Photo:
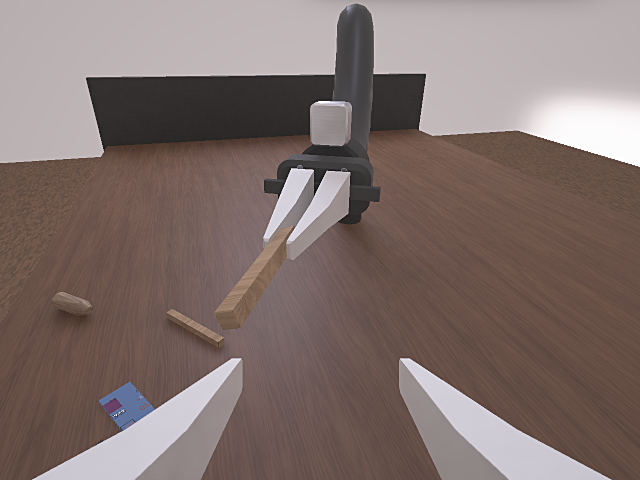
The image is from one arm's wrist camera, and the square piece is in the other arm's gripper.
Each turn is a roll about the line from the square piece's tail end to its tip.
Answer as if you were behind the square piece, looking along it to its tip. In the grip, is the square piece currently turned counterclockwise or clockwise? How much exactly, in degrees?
Clockwise, 18°

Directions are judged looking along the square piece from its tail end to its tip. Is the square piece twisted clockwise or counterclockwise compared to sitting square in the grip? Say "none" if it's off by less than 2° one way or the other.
Clockwise

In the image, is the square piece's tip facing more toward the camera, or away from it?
Toward

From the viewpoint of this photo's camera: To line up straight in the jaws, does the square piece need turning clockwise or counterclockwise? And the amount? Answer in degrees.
Clockwise, 18°

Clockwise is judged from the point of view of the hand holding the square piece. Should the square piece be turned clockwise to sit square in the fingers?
No
